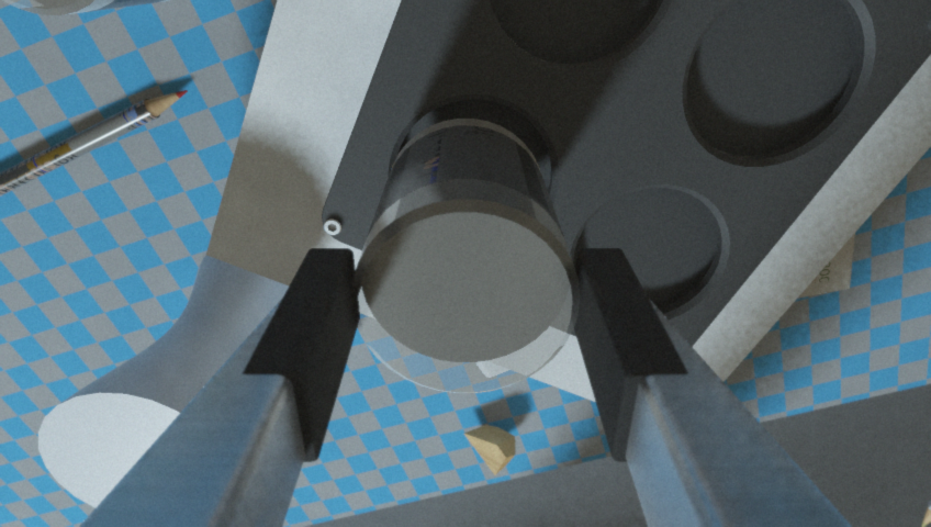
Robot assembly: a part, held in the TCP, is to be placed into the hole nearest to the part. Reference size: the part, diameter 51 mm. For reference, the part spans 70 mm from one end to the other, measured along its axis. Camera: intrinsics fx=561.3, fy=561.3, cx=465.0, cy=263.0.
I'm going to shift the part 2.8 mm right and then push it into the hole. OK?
Yes. It's already straight, so go ahead.
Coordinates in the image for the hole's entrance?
(473, 181)
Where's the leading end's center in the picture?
(465, 194)
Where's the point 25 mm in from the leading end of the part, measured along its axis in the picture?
(465, 225)
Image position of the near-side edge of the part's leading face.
(463, 123)
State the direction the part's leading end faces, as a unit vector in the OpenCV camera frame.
[0.00, -0.47, 0.88]
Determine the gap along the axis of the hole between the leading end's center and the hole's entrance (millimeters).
9.8
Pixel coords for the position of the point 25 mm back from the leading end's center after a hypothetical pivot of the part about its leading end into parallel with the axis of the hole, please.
(465, 225)
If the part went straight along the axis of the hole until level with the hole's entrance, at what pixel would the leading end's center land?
(465, 183)
